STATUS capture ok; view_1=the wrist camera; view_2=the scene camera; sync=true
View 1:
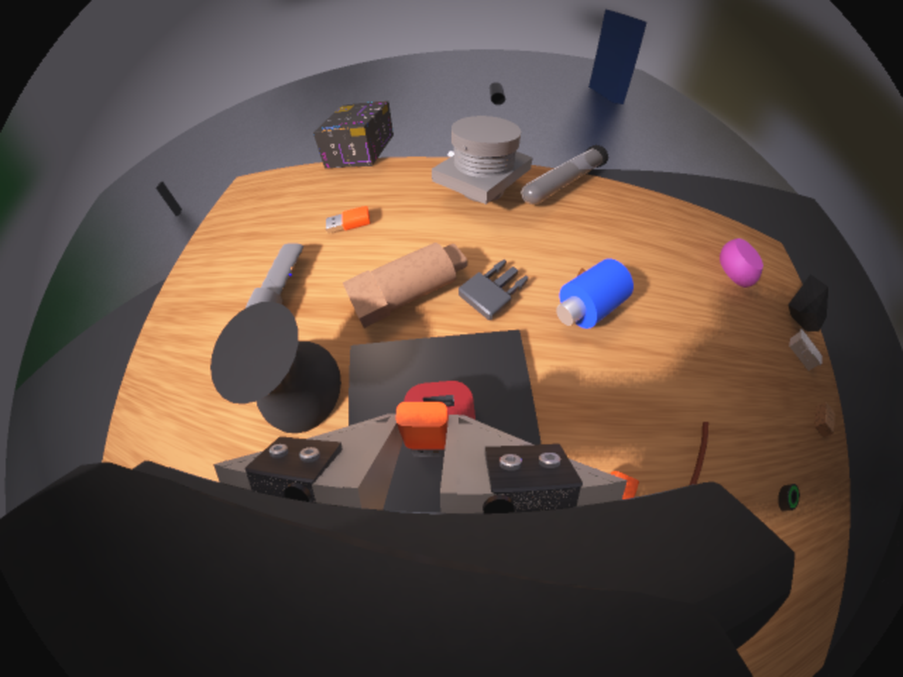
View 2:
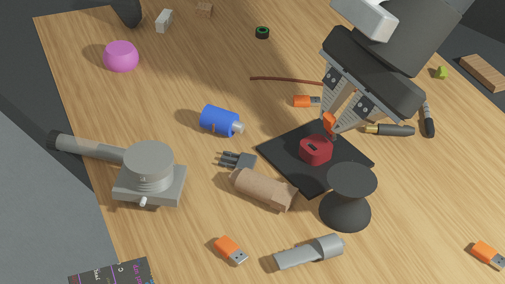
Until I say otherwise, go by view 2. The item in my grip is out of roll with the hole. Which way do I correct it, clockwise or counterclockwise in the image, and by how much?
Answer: Counterclockwise, by 6°.
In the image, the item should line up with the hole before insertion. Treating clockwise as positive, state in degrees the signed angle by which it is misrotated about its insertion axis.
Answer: +6°
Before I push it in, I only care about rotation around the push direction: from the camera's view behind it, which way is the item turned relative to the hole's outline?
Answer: Clockwise
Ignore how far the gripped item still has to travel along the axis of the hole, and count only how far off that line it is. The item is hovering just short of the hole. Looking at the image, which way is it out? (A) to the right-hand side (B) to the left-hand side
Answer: A
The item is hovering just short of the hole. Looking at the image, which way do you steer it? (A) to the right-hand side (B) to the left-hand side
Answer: B
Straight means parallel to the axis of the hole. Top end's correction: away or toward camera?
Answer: away
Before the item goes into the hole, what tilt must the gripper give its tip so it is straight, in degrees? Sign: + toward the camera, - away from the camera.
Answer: +9°
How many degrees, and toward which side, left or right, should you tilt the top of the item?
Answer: 10 degrees, right
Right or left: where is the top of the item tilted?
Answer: left
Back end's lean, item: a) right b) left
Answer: b
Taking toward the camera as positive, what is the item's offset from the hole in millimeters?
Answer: -11.8 mm
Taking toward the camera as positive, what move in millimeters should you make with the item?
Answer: 11.8 mm
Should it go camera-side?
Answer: Yes.
